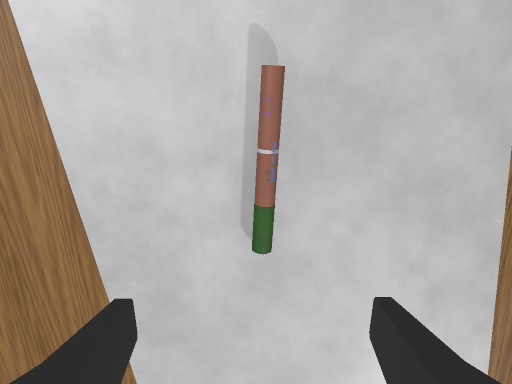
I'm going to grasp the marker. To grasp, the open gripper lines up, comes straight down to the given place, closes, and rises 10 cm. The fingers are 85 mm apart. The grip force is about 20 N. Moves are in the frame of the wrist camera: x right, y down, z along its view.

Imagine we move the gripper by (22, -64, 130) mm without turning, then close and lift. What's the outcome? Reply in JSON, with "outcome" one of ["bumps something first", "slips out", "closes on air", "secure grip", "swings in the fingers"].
{"outcome": "secure grip"}
